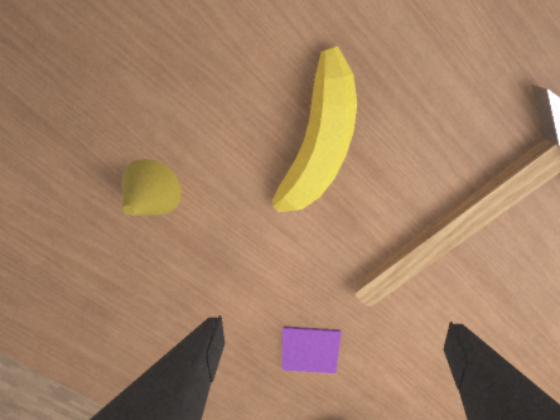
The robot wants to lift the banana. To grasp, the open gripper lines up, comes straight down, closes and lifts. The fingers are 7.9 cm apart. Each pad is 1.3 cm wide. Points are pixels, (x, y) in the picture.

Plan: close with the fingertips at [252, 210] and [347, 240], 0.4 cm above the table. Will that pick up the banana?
No.
